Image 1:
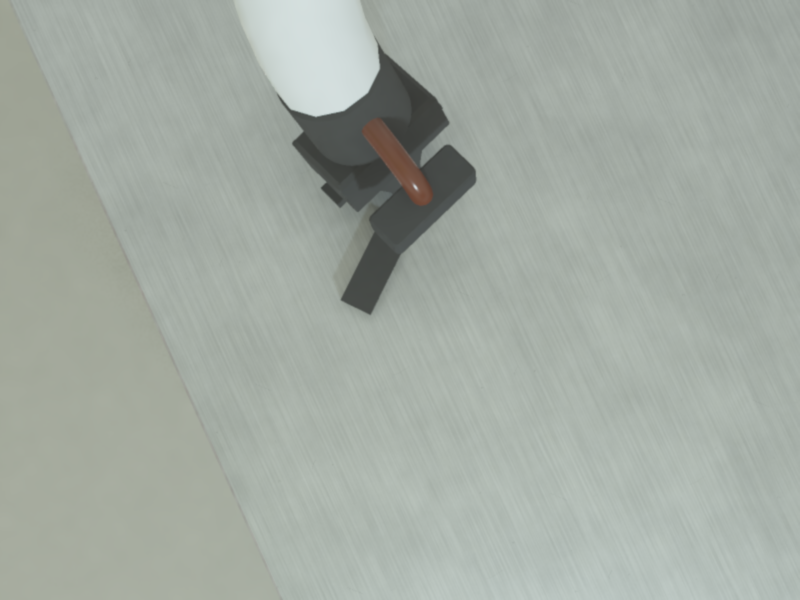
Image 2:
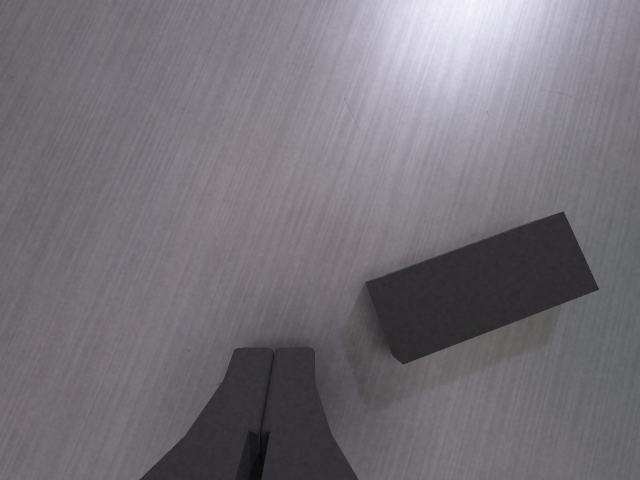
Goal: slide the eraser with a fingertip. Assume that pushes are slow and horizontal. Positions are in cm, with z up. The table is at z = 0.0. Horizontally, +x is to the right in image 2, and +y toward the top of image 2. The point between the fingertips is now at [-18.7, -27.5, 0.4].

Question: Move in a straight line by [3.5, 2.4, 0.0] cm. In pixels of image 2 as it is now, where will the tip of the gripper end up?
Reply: [396, 290]

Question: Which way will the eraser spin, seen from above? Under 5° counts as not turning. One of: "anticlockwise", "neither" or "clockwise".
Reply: clockwise
